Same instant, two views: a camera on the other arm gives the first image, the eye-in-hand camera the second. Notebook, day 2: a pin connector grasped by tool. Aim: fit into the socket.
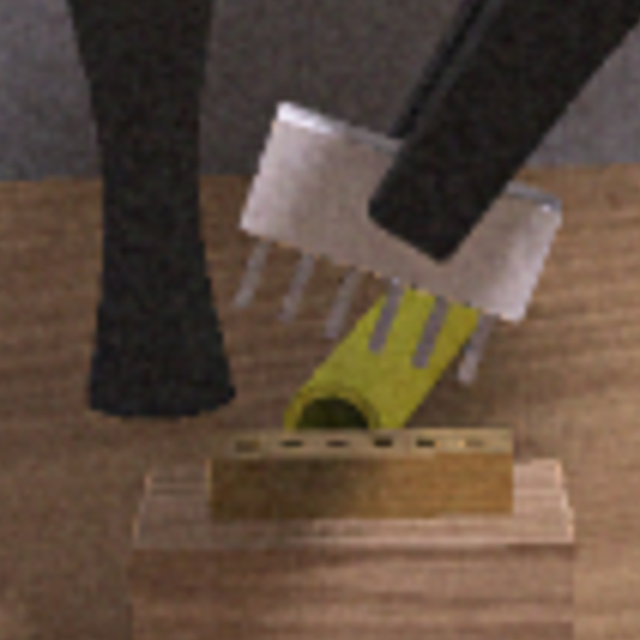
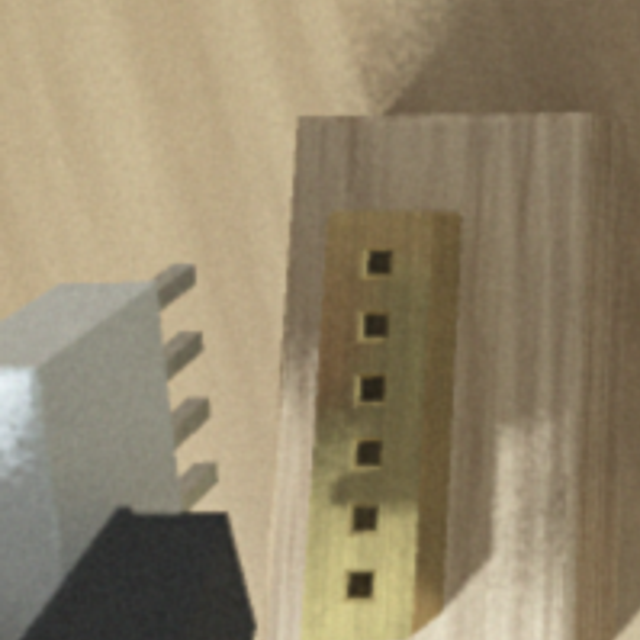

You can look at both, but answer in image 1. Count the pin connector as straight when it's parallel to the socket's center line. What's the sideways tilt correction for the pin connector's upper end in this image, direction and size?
Left, 21°
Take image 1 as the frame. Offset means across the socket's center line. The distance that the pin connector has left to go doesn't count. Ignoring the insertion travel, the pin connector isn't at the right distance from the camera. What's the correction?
Move it farther from the camera.
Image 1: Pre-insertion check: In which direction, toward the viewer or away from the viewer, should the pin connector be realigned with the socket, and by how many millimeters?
Away from the viewer, 6.6 mm
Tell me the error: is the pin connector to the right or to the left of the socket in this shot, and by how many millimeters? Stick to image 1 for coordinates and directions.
To the left, 0.6 millimeters
